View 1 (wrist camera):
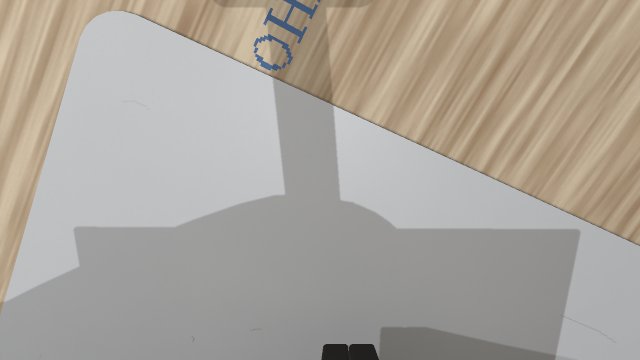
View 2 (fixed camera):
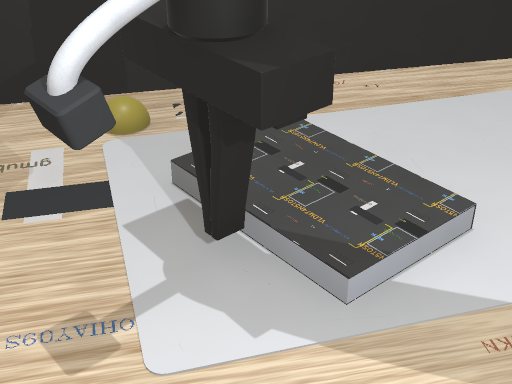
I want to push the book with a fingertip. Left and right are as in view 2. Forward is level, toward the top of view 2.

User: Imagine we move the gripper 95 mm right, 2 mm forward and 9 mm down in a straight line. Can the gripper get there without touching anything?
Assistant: No
